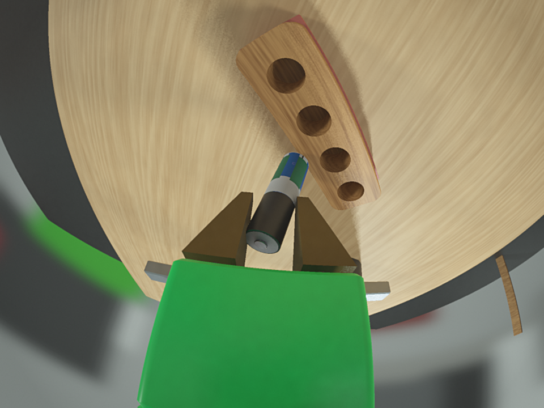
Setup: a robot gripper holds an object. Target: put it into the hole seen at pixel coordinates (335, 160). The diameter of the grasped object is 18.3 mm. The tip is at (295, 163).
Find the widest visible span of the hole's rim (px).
31 px

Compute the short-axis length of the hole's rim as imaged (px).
25 px

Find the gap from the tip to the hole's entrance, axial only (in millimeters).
4.4 mm

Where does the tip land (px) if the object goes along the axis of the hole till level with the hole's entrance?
(295, 159)

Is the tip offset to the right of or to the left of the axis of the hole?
left

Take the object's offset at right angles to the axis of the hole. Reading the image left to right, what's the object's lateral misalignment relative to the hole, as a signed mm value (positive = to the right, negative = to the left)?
-26.7 mm

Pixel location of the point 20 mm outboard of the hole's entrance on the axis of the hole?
(337, 180)

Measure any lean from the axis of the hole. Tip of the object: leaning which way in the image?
Right

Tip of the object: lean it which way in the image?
Left

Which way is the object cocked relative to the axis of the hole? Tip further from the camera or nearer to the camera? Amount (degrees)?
further, 3 degrees

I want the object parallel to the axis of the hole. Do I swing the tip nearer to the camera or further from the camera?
nearer
